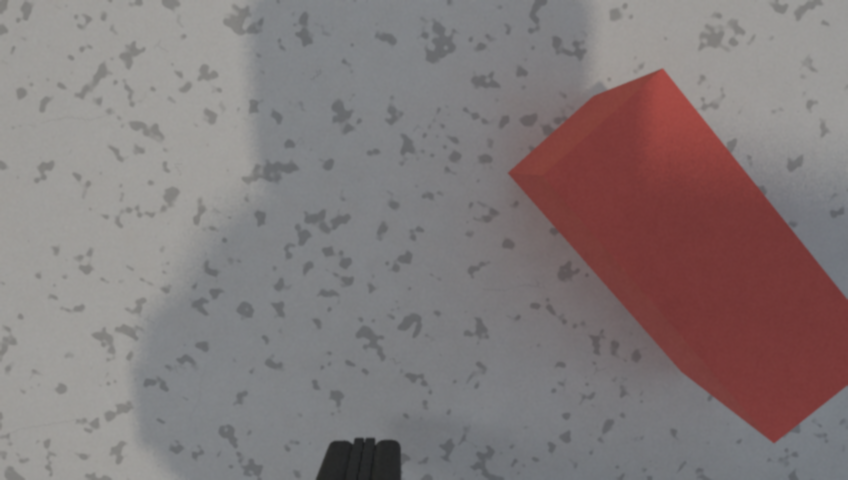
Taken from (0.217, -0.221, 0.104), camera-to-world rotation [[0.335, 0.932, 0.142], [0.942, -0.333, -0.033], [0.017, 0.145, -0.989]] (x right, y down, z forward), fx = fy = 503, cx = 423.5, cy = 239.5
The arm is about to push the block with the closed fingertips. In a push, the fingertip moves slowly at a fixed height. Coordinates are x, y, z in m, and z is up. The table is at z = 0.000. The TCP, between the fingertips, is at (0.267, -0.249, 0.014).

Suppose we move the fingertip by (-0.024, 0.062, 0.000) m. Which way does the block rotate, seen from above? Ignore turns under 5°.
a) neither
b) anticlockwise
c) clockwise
c

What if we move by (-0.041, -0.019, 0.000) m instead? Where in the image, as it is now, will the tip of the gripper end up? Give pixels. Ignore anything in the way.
(187, 300)
